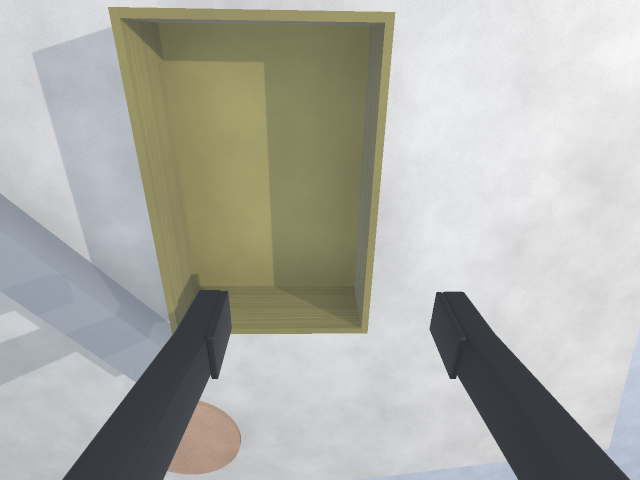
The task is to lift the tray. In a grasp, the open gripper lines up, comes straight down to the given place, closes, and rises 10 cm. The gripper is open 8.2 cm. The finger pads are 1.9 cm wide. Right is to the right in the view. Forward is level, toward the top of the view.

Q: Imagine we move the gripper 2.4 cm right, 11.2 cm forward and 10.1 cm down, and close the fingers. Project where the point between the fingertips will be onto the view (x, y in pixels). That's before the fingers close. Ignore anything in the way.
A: (372, 8)

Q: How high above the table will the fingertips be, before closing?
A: 1.2 cm

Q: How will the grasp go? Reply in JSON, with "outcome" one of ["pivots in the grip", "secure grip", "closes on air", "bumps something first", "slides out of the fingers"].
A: {"outcome": "bumps something first"}

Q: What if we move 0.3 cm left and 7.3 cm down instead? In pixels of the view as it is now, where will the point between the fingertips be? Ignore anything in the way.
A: (319, 232)

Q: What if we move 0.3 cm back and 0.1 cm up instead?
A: (332, 318)
